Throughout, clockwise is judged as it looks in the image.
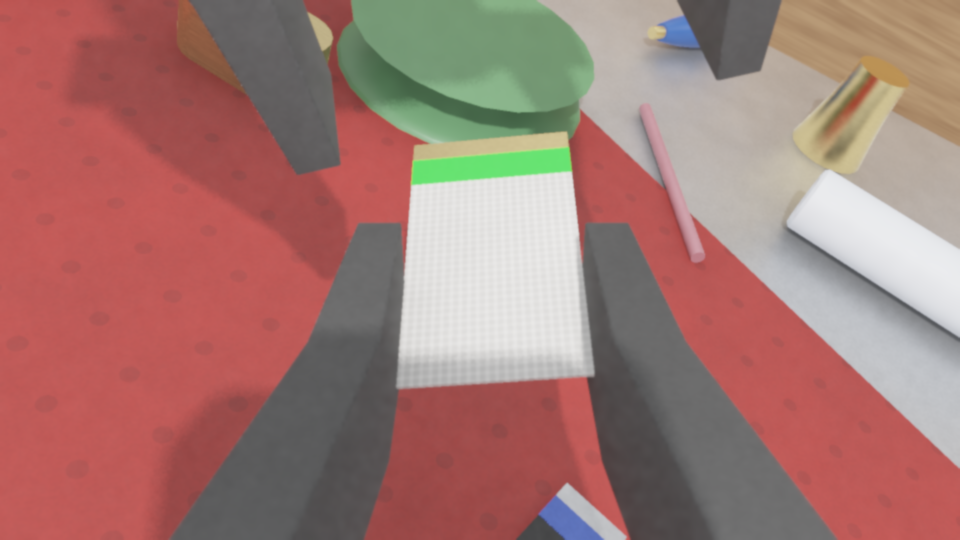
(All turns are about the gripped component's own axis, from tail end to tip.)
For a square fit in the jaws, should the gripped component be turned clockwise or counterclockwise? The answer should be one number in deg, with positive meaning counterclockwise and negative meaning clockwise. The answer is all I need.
-6.5
